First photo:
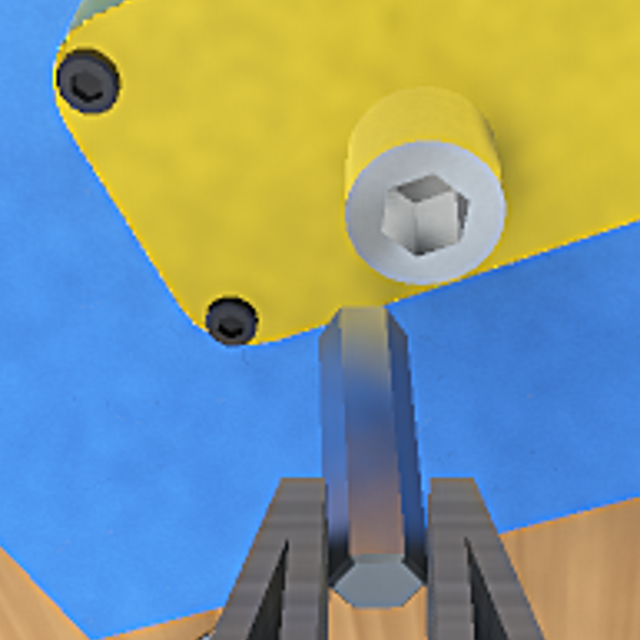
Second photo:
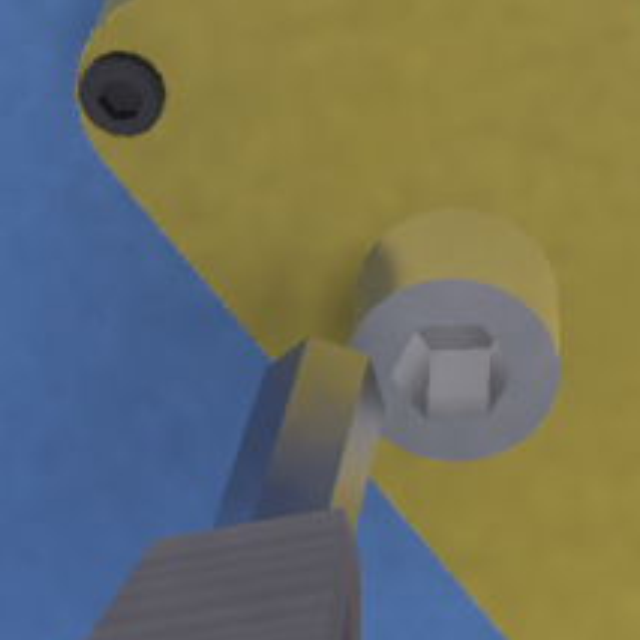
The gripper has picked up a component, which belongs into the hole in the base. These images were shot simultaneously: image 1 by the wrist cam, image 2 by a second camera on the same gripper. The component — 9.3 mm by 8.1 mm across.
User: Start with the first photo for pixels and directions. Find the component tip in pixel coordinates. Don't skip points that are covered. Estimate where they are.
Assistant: (362,332)
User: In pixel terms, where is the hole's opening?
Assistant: (425,216)
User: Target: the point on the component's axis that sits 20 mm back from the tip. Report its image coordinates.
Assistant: (371,477)
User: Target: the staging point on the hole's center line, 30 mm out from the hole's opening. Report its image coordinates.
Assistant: (435,397)
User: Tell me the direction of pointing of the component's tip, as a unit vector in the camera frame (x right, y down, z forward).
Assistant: [-0.05, -0.80, 0.60]
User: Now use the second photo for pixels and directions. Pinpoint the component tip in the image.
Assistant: (326,383)
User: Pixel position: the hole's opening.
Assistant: (453,372)
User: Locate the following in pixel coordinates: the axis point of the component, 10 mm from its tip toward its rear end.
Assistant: (303,463)
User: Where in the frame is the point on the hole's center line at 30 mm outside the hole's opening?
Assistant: (442,597)
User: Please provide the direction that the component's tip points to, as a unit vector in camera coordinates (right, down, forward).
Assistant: [0.09, -0.64, 0.76]
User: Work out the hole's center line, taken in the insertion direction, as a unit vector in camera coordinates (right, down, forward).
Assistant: [0.00, -0.59, 0.81]
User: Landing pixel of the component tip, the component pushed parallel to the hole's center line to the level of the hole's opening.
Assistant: (336,319)
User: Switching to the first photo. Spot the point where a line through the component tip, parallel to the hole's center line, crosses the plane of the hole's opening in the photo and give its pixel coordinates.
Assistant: (363,280)
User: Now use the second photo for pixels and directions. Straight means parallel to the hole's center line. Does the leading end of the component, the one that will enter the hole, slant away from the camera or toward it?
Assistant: toward
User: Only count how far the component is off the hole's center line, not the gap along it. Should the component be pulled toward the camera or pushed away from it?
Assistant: pushed
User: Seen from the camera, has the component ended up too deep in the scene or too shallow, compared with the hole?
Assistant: Too shallow
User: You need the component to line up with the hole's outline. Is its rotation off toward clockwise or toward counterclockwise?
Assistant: It's off toward clockwise.
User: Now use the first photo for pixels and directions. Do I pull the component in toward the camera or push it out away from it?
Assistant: Pull it in toward the camera, 7.8 mm.
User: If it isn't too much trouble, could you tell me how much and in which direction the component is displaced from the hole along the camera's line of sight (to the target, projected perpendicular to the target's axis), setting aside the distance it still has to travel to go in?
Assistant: 7.8 mm away from the camera
